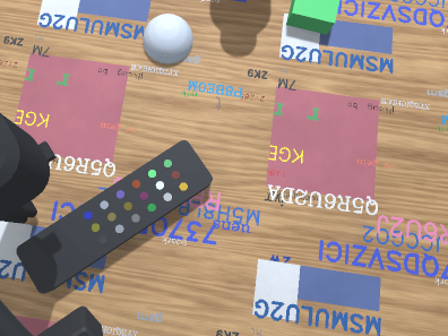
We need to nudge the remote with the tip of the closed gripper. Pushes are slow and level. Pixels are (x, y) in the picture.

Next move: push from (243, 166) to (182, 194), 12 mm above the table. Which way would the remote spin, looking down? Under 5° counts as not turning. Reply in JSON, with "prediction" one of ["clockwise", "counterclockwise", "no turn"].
{"prediction": "no turn"}
